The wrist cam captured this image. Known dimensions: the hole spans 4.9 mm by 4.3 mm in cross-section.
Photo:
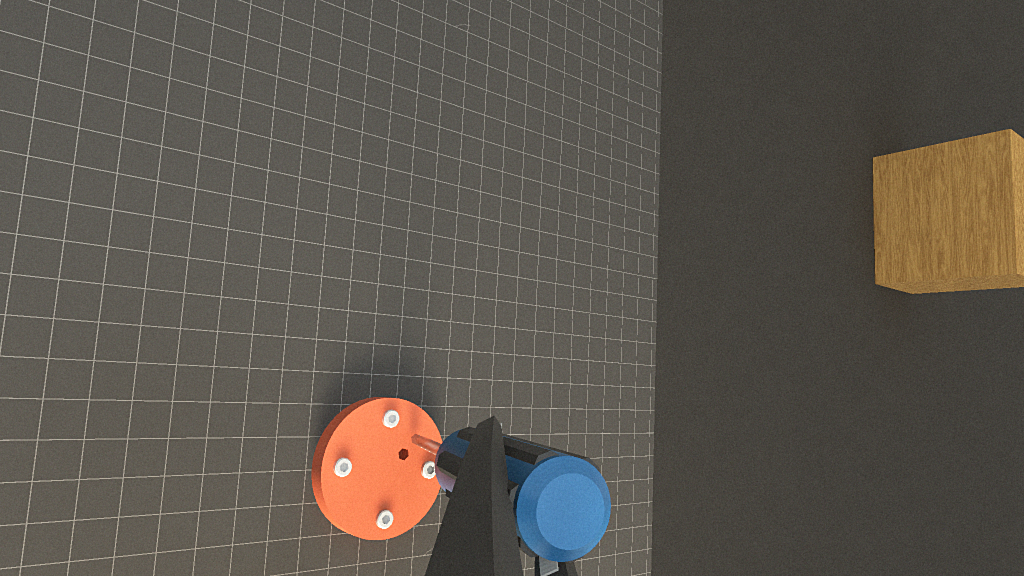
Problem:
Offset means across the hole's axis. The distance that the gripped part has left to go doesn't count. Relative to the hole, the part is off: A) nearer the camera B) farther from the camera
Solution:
B
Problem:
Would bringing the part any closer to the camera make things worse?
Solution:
No
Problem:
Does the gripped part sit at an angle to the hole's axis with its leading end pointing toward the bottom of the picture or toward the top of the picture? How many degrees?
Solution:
Up, 4°
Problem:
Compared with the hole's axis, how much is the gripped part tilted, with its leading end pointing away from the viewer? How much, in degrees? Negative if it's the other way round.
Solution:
+19
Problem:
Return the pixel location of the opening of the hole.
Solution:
(403, 454)
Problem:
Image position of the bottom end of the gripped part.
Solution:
(415, 438)
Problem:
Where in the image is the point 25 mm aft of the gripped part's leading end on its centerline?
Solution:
(430, 445)
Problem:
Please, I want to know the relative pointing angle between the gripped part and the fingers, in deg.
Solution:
33°
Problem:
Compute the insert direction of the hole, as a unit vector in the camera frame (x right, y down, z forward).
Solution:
[-0.63, 0.07, 0.77]
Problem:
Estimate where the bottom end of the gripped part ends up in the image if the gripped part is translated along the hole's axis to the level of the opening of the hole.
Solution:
(413, 438)
